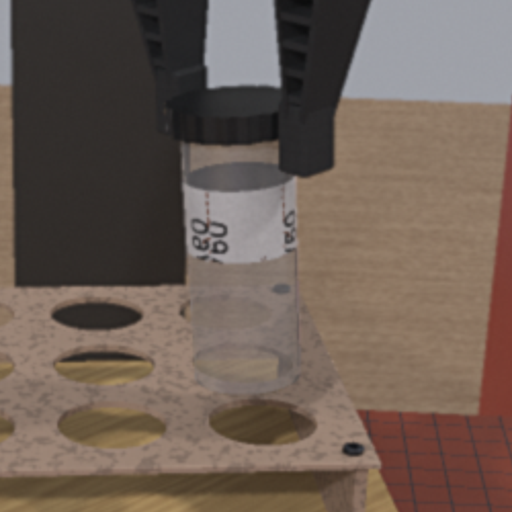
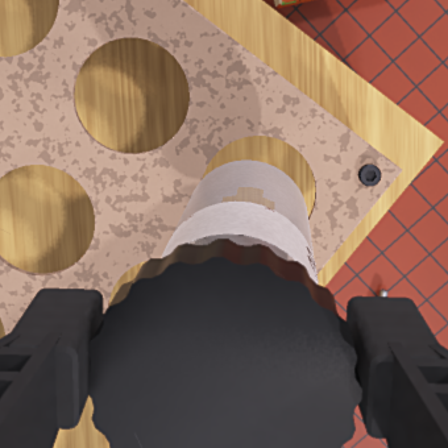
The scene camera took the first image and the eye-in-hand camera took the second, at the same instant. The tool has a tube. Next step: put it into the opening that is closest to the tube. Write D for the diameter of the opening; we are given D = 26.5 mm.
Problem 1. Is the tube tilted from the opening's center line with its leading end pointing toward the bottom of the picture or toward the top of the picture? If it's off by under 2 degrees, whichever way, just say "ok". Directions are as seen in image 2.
up
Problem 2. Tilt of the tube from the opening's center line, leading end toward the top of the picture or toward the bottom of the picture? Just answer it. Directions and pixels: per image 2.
up
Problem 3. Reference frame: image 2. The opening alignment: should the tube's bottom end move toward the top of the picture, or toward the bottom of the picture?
up
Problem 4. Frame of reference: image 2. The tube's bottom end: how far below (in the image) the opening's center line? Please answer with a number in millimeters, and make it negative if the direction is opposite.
3
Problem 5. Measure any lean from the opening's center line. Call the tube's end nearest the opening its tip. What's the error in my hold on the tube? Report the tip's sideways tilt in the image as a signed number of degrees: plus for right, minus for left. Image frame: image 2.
4°
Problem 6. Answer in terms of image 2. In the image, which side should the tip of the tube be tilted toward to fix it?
Left
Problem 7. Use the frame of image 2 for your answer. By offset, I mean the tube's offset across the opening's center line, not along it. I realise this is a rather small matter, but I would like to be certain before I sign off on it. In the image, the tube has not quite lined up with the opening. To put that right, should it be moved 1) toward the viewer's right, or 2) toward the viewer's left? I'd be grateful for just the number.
1
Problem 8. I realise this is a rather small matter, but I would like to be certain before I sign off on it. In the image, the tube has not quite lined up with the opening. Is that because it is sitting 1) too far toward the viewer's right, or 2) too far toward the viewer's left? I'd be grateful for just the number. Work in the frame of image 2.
2
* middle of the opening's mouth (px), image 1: (262, 421)
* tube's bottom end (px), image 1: (247, 377)
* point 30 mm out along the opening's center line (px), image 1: (268, 305)
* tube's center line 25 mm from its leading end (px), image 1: (243, 278)
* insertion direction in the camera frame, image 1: [-0.02, 0.92, 0.39]
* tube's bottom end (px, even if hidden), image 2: (247, 217)
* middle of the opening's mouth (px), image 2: (258, 192)
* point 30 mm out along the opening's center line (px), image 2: (265, 227)
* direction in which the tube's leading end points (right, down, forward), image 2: [0.09, -0.18, 0.98]
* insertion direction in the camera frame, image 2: [0.02, -0.13, 0.99]
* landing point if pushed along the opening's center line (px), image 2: (246, 205)
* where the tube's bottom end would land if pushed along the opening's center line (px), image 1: (245, 420)
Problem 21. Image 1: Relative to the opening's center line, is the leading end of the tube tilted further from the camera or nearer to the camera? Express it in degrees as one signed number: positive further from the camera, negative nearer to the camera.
-1
